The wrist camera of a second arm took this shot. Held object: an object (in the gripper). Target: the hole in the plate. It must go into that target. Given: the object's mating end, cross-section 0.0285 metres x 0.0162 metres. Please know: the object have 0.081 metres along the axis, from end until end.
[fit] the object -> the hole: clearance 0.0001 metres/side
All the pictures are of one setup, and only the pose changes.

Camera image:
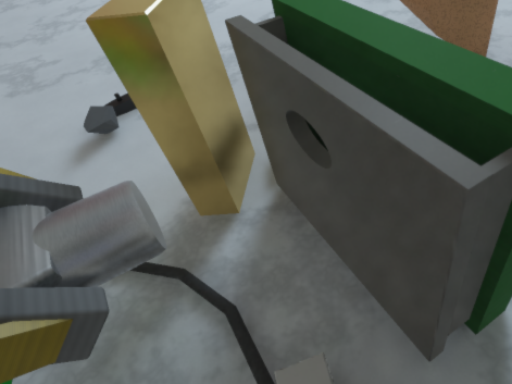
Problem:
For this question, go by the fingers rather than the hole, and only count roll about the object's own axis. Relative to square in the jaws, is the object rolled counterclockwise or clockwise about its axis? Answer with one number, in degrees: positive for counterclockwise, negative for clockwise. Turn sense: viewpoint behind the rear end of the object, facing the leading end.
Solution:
0
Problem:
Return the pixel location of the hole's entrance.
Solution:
[307, 139]
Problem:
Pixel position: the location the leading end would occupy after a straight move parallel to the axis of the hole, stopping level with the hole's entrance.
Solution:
[307, 139]

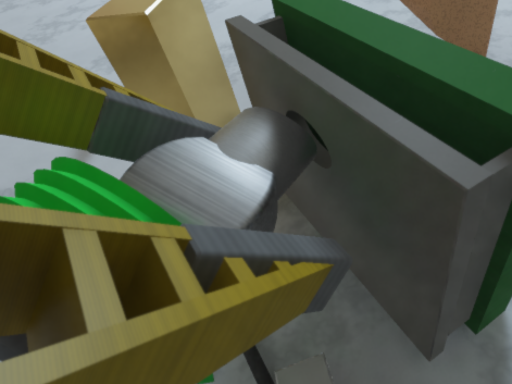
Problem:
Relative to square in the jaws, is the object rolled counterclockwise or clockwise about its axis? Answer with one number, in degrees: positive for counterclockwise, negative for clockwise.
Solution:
-14
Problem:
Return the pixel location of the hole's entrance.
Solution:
[307, 139]
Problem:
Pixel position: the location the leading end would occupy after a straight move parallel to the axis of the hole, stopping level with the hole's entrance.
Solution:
[297, 124]

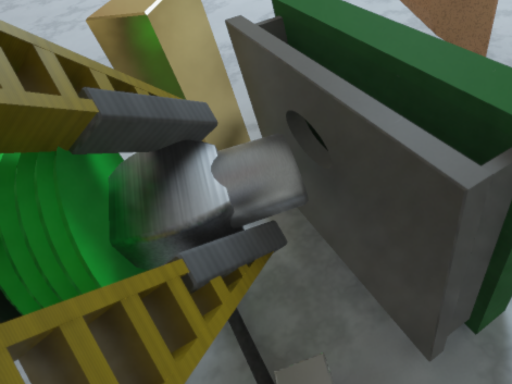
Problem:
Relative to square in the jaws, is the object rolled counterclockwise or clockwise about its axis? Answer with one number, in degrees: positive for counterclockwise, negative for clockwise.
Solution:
29
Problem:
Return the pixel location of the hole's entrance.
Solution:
[307, 139]
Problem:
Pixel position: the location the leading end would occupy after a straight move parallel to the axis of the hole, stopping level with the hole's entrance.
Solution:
[317, 155]

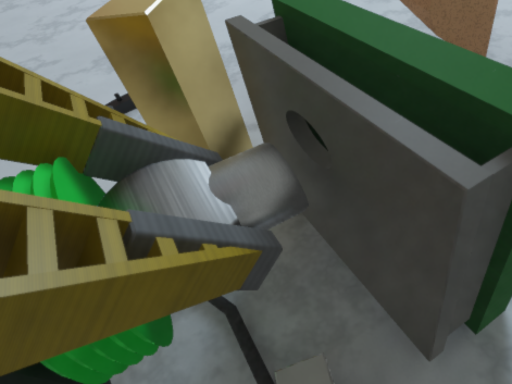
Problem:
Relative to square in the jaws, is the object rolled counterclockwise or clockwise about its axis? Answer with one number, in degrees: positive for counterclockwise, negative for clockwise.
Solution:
-12
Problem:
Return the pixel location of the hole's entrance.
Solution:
[307, 139]
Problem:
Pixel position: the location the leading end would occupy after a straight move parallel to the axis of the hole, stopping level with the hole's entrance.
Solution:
[315, 160]

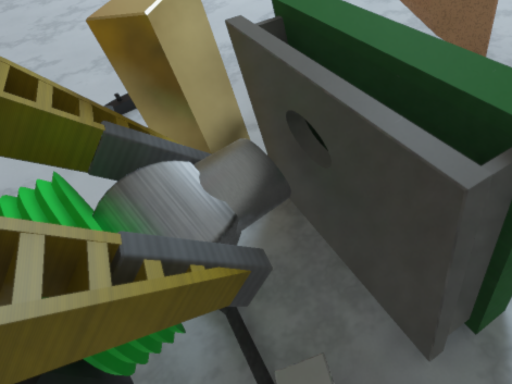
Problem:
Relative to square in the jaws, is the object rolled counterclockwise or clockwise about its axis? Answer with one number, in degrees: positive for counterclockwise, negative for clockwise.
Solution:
-21
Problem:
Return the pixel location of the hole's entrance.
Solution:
[307, 139]
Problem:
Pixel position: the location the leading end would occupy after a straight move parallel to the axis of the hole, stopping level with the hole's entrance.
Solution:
[297, 151]

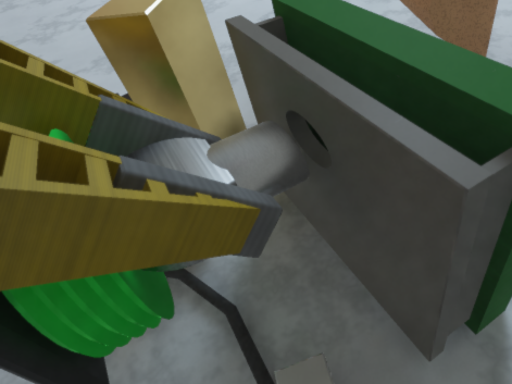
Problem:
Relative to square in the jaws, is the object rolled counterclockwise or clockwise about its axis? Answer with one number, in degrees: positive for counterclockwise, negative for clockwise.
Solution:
-6
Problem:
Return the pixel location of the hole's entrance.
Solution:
[307, 139]
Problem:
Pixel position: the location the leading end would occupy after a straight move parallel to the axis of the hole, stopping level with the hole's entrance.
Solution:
[307, 139]

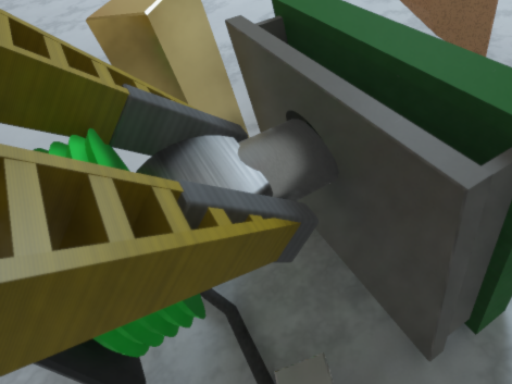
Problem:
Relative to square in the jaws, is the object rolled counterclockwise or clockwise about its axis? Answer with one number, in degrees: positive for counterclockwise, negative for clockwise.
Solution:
0
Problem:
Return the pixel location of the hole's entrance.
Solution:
[307, 139]
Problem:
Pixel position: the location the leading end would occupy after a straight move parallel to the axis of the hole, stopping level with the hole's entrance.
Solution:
[315, 147]

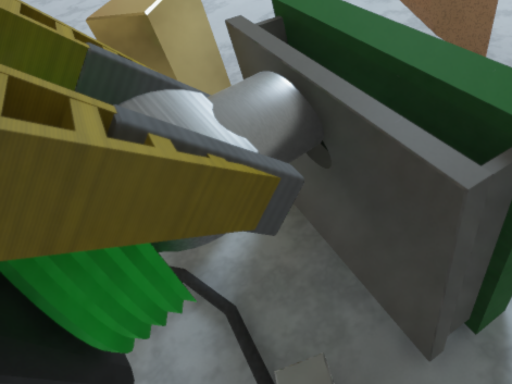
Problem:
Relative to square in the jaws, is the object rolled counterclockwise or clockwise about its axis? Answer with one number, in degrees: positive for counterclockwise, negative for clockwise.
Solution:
-24
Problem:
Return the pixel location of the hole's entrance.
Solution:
[307, 139]
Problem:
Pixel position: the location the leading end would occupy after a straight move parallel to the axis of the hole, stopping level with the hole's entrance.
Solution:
[301, 102]
